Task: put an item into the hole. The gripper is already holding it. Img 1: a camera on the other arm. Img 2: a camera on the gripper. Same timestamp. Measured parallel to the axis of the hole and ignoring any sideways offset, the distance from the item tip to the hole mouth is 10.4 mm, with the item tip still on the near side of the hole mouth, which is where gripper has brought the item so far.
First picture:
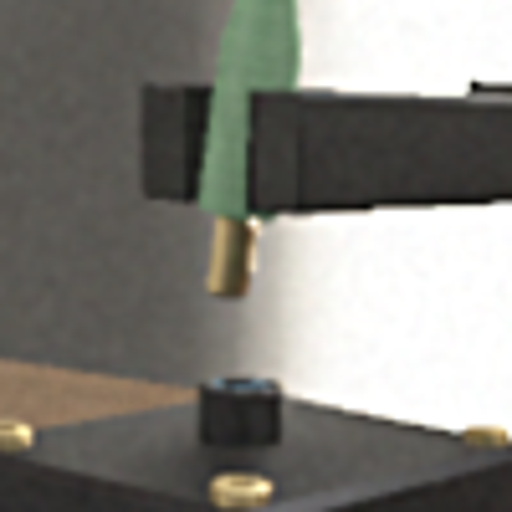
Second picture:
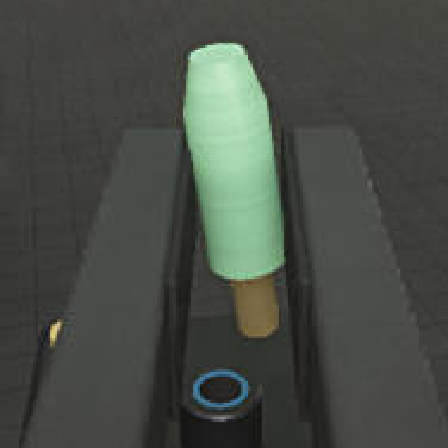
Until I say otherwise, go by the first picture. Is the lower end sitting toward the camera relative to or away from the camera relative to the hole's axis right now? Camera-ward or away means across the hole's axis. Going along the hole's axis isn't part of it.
away

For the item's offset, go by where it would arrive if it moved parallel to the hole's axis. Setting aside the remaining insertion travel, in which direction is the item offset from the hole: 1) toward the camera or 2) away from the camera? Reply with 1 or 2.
2

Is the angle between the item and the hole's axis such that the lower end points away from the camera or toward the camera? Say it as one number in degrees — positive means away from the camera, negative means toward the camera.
4

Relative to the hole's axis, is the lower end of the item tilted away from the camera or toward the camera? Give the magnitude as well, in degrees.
away, 4 deg
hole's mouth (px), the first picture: (240, 383)
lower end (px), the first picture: (227, 297)
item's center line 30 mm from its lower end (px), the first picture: (260, 60)
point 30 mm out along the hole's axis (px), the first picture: (245, 144)
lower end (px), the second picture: (259, 328)
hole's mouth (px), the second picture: (220, 389)
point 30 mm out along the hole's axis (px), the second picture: (217, 183)
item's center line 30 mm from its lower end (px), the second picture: (226, 119)
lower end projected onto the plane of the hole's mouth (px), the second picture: (260, 399)
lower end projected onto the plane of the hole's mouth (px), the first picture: (225, 375)

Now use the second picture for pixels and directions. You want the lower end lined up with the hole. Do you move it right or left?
left
